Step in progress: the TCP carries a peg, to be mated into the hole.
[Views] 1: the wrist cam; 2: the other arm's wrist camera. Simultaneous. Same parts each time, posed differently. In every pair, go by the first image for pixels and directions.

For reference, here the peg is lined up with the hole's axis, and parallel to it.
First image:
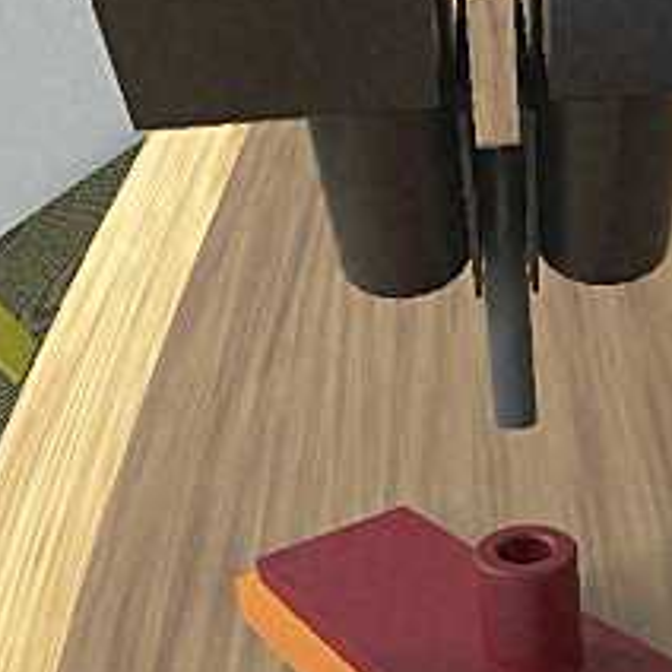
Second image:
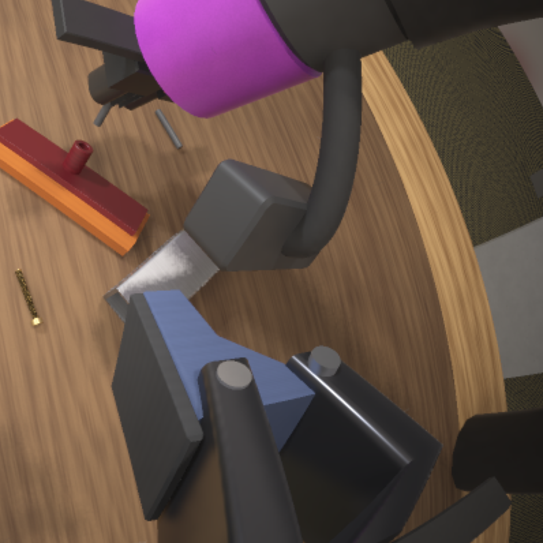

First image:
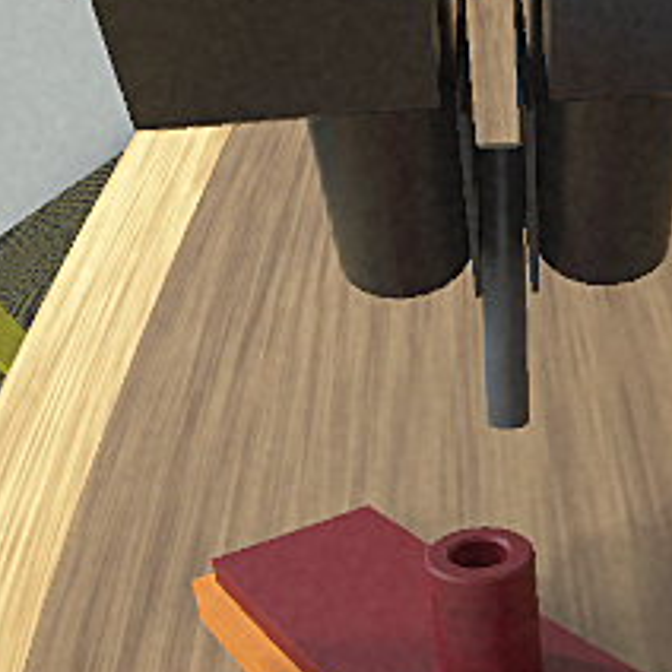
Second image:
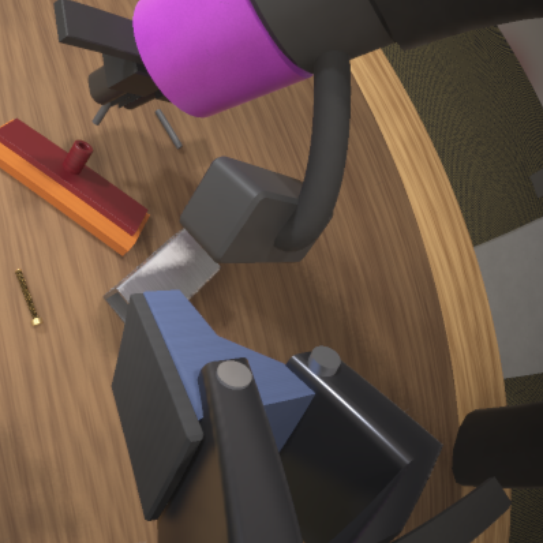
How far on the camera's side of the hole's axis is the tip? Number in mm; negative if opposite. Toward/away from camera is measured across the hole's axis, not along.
-5.6
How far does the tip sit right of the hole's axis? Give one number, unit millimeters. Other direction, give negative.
4.2
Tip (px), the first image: [508, 420]
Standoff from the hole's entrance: 12.5 mm

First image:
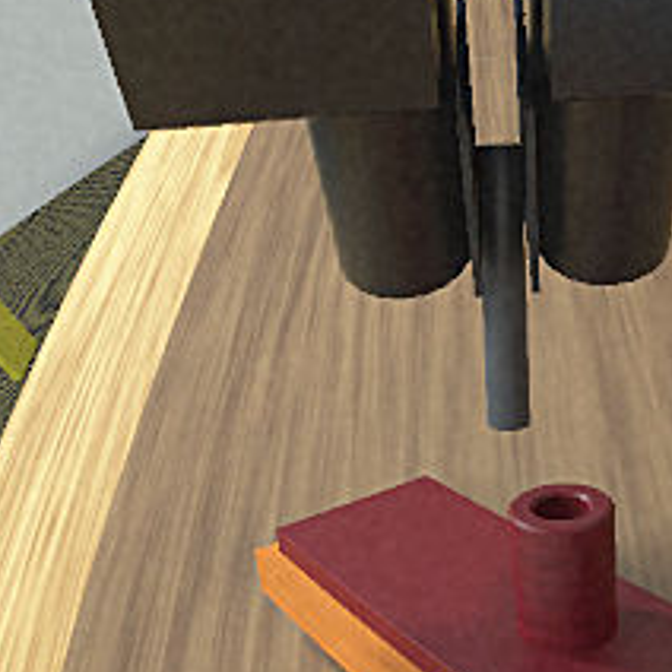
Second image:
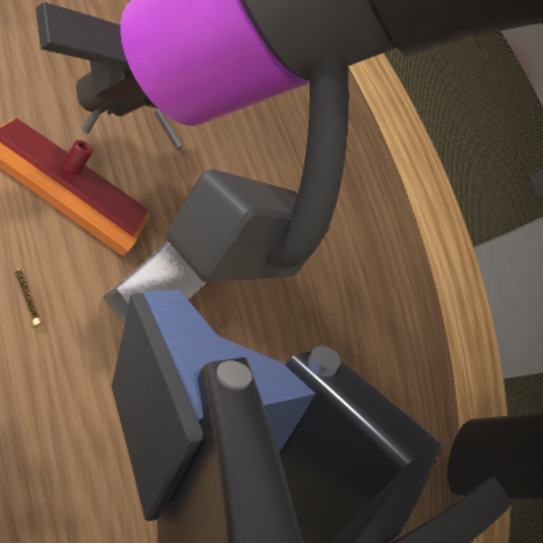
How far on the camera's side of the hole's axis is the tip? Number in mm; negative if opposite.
0.1
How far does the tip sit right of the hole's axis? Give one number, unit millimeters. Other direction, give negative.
-5.0
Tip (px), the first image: [508, 423]
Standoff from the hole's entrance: 10.2 mm
